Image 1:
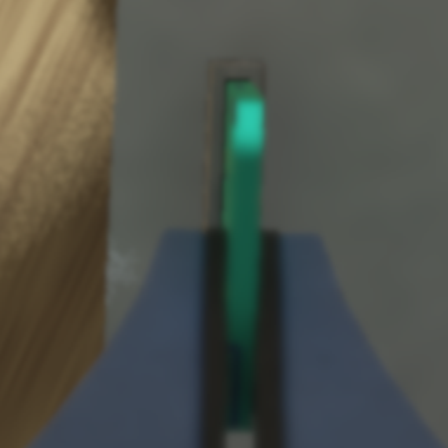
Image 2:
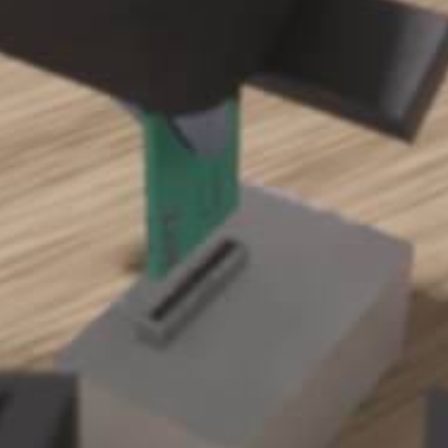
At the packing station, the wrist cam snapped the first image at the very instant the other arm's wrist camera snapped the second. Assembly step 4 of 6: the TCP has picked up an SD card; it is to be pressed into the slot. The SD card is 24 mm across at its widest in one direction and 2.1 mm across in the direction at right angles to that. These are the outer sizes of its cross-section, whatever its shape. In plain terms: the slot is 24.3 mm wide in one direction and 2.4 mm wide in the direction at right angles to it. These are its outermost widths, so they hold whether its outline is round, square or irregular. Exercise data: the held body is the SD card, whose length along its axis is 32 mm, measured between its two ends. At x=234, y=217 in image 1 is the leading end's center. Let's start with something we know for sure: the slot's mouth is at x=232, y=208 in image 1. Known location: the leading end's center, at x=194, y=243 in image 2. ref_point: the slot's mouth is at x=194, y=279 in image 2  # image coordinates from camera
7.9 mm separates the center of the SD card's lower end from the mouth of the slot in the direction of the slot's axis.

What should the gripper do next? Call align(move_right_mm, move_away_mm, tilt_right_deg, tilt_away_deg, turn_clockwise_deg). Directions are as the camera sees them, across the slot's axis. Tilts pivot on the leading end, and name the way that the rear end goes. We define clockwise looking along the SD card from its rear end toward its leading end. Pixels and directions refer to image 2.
align(0.0, 0.0, 0, 0, 0)
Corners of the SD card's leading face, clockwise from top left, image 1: x=228, y=81, x=251, y=82, x=241, y=353, x=218, y=352
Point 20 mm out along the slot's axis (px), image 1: x=237, y=234
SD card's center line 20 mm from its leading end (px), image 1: x=240, y=245
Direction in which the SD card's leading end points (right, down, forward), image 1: [-0.02, 0.00, 1.00]
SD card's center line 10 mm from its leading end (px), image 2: x=194, y=195
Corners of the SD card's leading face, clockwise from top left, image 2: x=147, y=279, x=228, y=204, x=239, y=208, x=157, y=284
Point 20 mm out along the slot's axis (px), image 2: x=194, y=184
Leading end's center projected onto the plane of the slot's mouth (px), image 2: x=194, y=279
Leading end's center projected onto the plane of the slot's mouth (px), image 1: x=233, y=207
